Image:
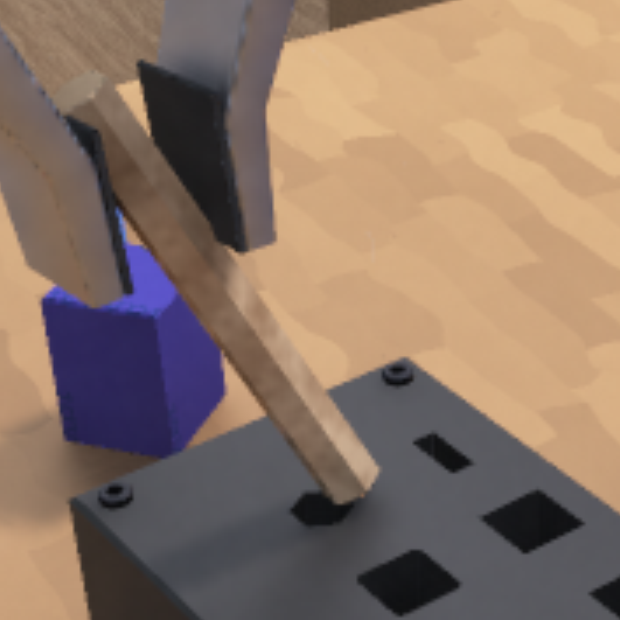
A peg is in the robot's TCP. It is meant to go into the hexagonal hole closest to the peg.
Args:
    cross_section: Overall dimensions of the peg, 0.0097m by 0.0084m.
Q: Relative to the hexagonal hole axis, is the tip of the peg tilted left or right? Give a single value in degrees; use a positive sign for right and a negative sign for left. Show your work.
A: Tip at (353, 483)
50 mm back along its center line: (185, 246)
If it were straight, that would be at (330, 200)
The difference has a component of 148.7 px left
At about 7.14 px/mm, that's 148.7 / 7.14 = 20.8 mm
Its top leans asin(20.8 / 50) = 25° that way, so its tip points right
Answer: 25
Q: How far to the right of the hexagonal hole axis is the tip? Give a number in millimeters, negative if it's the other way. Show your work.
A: Tip at (353, 483), hexagonal hole at (321, 508)
Gap along the axis ≈ 2.0 mm
Pushed straight in, it lands at (353, 493)
Its miss has a component of 33.3 px right
Scale that way ≈ 6.47 px/mm
Offset = 33.3 / 6.47 = 5.1 mm
Answer: 5.1
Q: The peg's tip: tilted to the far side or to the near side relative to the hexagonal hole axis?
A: Far side
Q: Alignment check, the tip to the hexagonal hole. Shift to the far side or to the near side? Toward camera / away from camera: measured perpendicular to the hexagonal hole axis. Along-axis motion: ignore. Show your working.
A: Tip at (353, 483), hexagonal hole at (321, 508)
Gap along the axis ≈ 2.0 mm
Pushed straight in, it lands at (353, 493)
Its miss has a component of 11.5 px to the far side
Scale that way ≈ 3.86 px/mm
Offset = 11.5 / 3.86 = 3.0 mm
Answer: Near side
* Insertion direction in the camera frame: [0.00, 0.82, 0.58]
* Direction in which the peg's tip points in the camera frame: [0.41, 0.68, 0.60]
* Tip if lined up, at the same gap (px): (320, 497)
